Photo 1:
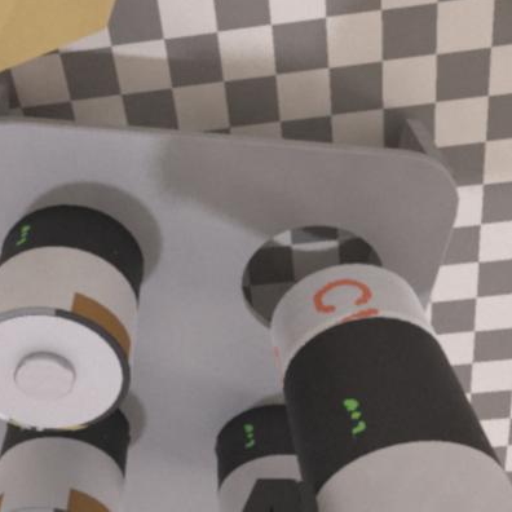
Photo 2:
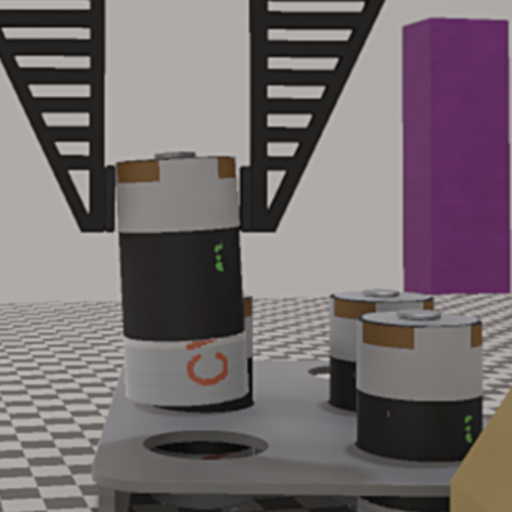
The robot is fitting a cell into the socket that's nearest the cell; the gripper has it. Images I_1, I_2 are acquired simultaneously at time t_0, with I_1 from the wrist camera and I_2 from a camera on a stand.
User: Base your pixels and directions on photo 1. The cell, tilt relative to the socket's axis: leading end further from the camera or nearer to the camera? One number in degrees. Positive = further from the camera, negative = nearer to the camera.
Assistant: -1
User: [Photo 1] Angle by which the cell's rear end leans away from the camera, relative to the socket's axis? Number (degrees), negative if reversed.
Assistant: 1
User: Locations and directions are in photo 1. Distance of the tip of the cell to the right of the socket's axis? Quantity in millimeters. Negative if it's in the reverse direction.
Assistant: 3.9
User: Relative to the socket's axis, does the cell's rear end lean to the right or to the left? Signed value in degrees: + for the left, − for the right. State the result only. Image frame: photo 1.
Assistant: -3
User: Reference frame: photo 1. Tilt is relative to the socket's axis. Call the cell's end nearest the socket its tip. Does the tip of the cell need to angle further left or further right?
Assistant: Further right
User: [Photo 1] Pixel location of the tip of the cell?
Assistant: (344, 322)
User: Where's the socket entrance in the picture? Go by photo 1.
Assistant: (312, 284)
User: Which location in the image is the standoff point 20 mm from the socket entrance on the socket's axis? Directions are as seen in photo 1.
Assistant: (330, 363)
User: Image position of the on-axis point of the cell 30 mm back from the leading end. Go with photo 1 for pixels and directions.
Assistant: (397, 474)
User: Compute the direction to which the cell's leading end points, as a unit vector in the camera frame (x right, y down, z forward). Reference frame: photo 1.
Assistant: [-0.04, -0.46, 0.89]
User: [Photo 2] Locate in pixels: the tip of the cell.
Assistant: (187, 394)
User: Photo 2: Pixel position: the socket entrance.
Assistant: (205, 444)
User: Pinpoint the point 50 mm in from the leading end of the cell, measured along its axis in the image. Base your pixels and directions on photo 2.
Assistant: (175, 158)
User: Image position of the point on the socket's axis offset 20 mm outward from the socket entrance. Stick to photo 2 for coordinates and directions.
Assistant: (205, 349)
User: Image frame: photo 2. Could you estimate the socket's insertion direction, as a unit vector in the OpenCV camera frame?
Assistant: [0.00, 1.00, -0.04]
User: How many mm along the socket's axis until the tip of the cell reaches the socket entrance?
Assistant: 10.6 mm
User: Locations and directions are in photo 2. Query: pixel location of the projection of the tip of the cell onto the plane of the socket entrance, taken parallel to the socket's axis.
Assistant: (187, 444)
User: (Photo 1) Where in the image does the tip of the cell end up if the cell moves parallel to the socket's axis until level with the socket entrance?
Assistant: (333, 283)
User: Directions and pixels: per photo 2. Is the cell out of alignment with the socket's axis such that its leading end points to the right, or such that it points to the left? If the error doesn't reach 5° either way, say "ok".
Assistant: ok
